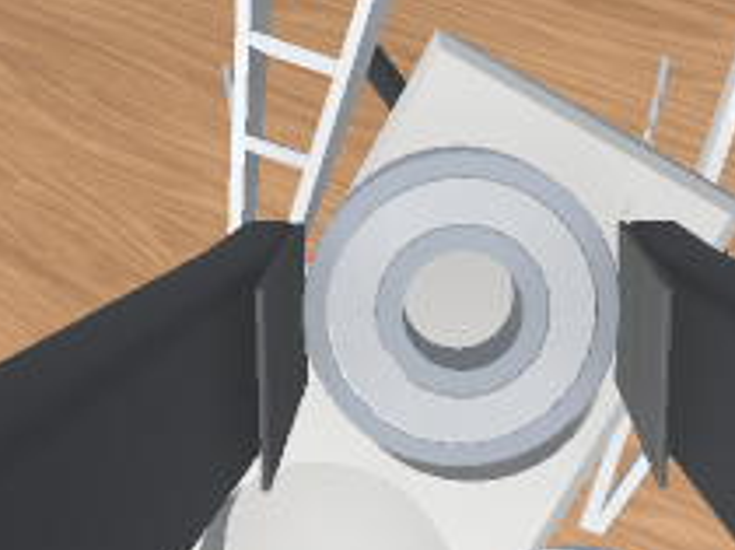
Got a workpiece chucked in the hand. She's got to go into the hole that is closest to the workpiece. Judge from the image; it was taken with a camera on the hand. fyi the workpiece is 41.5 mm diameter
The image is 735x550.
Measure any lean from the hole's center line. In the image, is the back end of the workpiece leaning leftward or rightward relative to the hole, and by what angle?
Rightward, 11°
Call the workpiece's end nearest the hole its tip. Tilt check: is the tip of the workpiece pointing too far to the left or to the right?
left
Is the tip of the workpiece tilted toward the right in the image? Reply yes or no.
no
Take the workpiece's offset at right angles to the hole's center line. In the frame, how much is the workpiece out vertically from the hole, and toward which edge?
10 mm, toward the top edge
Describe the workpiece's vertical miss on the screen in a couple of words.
Too far up
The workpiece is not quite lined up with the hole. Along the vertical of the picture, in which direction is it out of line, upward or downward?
Upward
